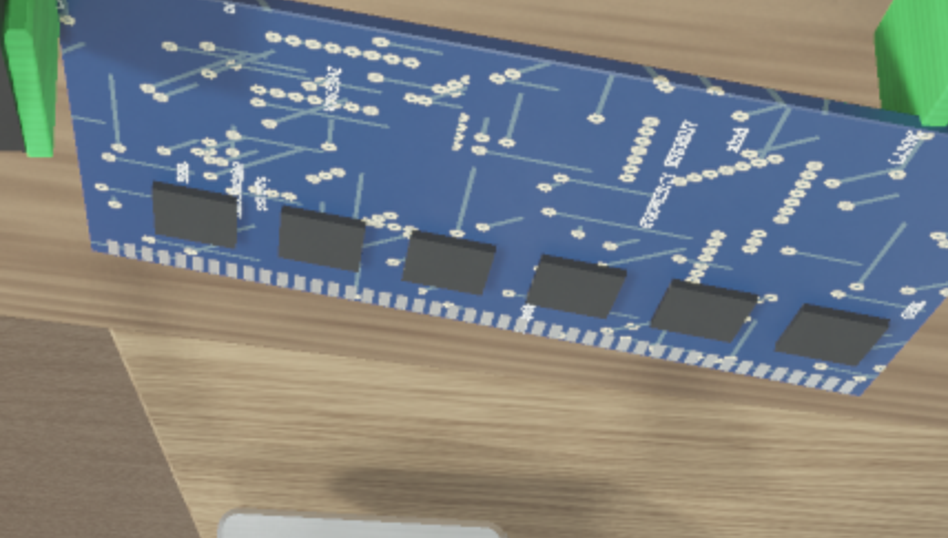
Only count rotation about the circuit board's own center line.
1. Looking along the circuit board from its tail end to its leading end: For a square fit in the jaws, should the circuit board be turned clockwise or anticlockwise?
anticlockwise
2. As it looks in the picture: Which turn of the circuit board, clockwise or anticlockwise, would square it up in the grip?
anticlockwise
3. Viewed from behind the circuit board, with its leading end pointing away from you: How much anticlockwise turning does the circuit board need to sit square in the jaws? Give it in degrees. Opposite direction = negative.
11
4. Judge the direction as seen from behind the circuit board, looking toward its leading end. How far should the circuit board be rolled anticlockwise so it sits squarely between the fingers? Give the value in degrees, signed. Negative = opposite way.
11
